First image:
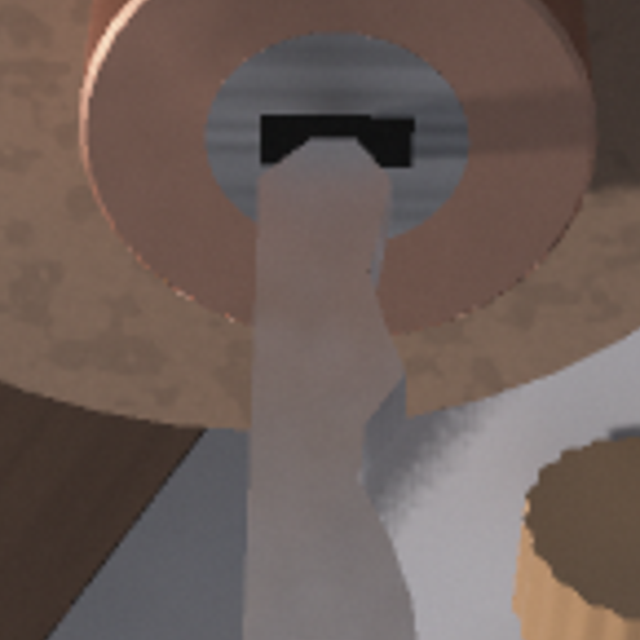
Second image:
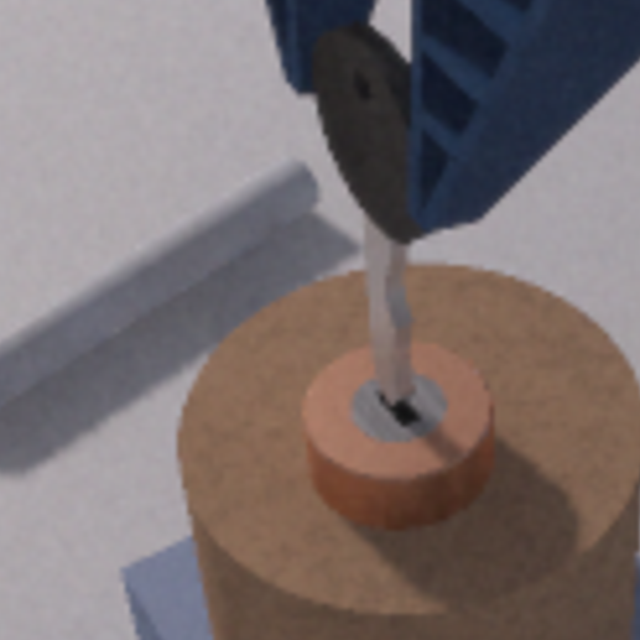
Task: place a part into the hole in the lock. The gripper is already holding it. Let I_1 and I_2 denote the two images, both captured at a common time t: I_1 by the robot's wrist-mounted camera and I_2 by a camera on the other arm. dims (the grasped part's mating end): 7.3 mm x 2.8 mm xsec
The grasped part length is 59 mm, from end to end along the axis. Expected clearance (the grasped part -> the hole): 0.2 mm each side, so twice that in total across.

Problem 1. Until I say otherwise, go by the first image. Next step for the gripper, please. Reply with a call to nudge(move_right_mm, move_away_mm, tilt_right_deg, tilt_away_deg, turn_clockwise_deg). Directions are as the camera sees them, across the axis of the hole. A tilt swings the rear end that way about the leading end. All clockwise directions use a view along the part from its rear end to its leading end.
nudge(0.2, 0.0, 0, 0, 0)
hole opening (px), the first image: [336, 140]
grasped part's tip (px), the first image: [333, 161]
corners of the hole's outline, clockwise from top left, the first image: [260, 113], [414, 115], [413, 168], [260, 165]
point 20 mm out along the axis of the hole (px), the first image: [336, 426]
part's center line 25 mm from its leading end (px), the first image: [332, 537]
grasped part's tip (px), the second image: [397, 397]
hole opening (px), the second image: [398, 406]
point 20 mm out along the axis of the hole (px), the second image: [391, 301]
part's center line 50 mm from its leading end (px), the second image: [378, 106]
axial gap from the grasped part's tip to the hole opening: 1.6 mm
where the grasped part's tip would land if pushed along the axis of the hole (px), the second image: [397, 405]
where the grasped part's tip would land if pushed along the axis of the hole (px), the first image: [333, 140]
